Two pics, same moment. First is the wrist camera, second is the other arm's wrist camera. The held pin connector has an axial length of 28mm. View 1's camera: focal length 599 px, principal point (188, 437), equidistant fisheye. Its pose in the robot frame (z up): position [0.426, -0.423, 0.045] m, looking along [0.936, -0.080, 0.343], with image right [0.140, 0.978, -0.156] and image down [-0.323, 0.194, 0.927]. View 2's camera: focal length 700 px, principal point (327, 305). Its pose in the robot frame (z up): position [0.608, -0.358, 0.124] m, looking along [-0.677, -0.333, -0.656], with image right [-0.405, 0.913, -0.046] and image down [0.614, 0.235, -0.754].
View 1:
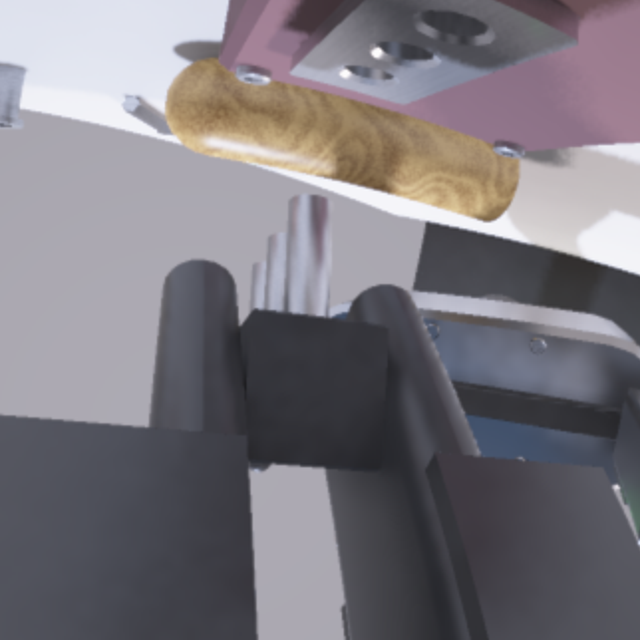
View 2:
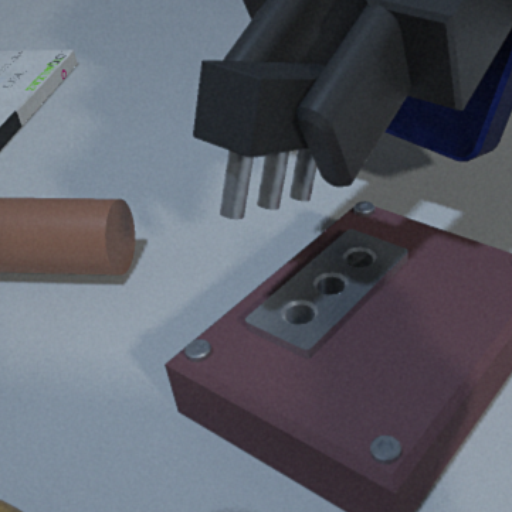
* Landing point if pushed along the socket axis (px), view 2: (278, 295)
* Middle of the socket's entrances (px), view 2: (330, 283)
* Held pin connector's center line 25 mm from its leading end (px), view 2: (289, 83)
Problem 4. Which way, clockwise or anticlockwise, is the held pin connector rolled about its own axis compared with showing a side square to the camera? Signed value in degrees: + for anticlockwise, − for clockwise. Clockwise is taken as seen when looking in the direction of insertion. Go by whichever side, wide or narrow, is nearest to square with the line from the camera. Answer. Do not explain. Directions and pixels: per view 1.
-11.4
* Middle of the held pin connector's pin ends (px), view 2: (268, 206)
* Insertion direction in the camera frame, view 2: [0.05, 0.75, 0.66]
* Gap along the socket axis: 24 mm
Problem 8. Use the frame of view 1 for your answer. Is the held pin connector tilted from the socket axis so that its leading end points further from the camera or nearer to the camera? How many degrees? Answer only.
Further, 19.8 degrees
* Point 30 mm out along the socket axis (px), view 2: (324, 170)
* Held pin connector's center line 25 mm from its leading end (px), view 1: (273, 440)
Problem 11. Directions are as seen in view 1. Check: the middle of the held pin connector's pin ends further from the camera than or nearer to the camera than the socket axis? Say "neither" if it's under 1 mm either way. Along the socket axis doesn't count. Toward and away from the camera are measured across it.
Further
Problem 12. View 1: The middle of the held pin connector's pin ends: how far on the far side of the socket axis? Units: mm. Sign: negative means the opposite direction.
7
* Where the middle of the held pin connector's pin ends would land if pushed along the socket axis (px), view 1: (317, 57)
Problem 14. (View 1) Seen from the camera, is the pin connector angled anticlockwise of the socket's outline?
Yes
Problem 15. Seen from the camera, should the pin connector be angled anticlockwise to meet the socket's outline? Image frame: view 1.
No
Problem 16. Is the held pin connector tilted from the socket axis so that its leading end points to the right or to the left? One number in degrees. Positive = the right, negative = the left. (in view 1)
-8.1
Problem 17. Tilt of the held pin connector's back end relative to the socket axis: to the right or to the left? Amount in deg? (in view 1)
Right, 8.1 degrees
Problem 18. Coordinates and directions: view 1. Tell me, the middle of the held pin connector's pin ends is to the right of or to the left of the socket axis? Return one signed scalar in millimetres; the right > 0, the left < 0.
-10
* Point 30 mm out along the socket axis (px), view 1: (360, 306)
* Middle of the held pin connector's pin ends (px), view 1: (286, 239)
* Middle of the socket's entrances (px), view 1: (404, 55)
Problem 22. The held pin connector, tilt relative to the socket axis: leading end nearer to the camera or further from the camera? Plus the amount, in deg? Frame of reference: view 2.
Nearer, 15.1 degrees
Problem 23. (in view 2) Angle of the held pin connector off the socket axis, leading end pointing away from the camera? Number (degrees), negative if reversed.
-15.1
